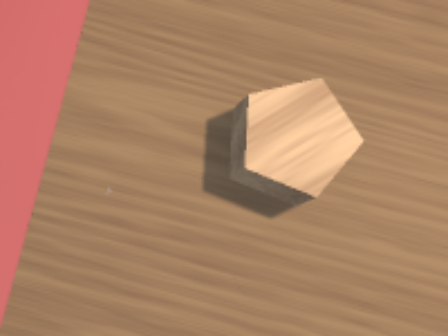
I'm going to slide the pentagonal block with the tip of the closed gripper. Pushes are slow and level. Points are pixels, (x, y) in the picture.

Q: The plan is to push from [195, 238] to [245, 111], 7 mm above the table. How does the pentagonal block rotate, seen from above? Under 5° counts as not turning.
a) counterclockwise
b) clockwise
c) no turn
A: b
